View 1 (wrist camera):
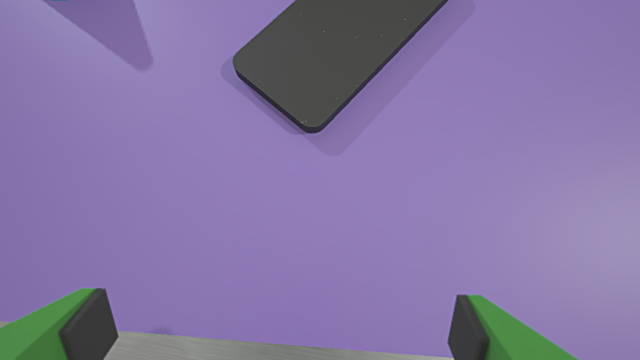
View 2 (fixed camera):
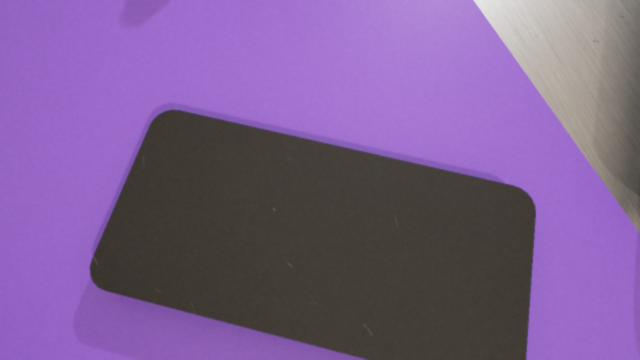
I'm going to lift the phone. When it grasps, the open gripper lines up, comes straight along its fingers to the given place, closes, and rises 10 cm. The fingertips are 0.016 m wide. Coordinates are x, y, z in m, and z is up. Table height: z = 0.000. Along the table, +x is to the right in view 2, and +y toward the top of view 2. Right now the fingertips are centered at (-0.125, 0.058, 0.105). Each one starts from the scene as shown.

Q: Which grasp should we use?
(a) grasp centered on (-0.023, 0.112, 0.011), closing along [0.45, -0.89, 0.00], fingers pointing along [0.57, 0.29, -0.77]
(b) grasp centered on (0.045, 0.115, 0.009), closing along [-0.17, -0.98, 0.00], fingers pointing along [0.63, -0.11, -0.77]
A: (b)
